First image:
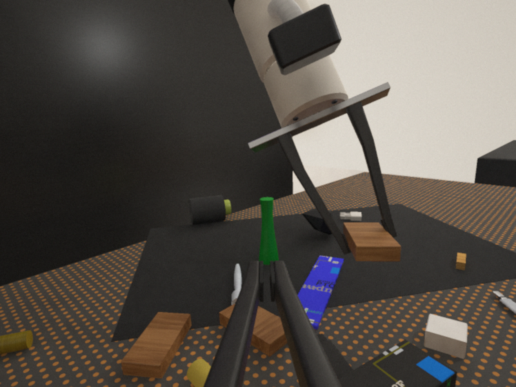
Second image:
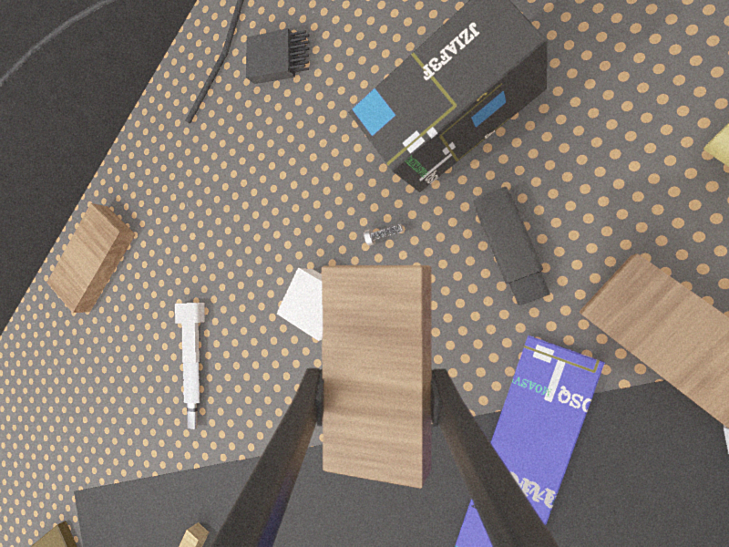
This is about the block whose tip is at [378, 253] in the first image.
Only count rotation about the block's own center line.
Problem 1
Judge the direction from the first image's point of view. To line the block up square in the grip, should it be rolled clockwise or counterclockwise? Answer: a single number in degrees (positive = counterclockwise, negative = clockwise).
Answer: 21

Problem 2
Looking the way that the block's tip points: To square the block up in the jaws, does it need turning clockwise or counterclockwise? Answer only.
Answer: clockwise

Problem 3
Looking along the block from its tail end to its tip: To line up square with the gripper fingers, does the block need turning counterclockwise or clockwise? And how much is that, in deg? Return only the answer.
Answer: clockwise, 21°
